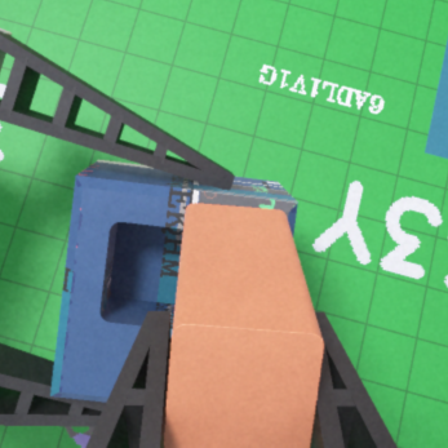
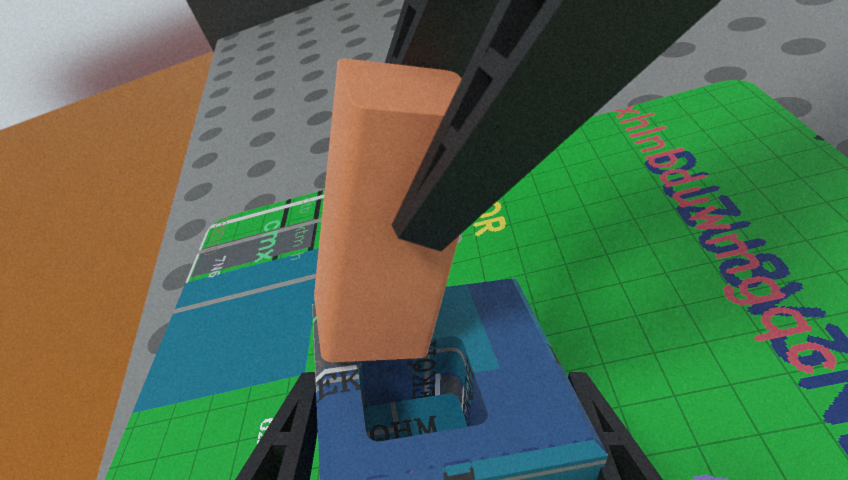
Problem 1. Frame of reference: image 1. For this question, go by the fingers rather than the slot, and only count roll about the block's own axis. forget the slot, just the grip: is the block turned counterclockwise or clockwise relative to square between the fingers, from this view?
clockwise

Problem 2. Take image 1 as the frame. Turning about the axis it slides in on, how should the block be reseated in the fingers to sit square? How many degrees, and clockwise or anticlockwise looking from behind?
4.7 degrees anticlockwise

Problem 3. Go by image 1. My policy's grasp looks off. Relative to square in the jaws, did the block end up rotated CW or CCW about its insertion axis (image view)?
CW

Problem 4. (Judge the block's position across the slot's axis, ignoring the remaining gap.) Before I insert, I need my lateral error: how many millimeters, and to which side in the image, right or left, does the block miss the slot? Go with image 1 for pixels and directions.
17.5 mm, right

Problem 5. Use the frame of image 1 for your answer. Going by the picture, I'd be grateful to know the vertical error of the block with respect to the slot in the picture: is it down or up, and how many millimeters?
Up, 6.0 mm

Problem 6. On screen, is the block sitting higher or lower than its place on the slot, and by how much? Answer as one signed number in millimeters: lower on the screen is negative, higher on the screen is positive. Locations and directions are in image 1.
+6.0 mm

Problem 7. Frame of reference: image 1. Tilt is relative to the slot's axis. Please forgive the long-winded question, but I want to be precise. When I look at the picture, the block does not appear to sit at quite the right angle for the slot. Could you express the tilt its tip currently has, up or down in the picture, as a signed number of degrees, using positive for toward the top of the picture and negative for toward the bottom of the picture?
+10.6°

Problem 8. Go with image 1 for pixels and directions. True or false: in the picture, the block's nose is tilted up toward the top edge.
True

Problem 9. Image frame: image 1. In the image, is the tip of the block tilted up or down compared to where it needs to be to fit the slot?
up

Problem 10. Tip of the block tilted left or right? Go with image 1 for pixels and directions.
Right

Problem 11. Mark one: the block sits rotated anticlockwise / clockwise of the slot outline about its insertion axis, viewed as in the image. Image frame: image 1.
anticlockwise

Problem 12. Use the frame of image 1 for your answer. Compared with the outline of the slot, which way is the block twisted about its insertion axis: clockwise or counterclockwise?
It's twisted counterclockwise.

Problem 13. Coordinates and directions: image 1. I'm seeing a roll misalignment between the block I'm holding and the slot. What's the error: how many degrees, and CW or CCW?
2.4° CCW
